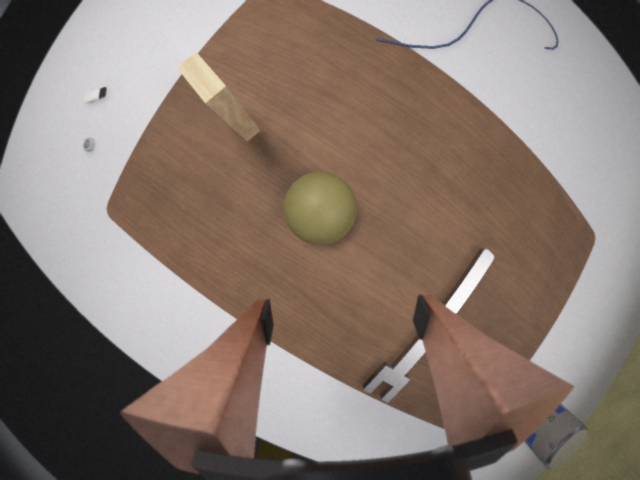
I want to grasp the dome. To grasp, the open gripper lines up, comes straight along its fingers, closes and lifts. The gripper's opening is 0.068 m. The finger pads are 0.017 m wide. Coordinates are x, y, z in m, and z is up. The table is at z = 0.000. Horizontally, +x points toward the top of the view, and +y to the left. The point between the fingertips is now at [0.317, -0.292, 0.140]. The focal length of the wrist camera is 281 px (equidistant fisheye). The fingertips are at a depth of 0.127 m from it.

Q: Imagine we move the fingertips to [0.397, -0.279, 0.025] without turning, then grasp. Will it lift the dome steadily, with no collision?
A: No

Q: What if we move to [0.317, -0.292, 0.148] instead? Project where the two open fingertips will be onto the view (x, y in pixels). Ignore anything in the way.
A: [268, 318] and [420, 313]

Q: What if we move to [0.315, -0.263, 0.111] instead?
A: [232, 296] and [349, 296]

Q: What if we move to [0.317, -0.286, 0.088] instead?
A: [277, 284] and [382, 281]

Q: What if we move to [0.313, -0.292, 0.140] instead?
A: [272, 319] and [414, 315]
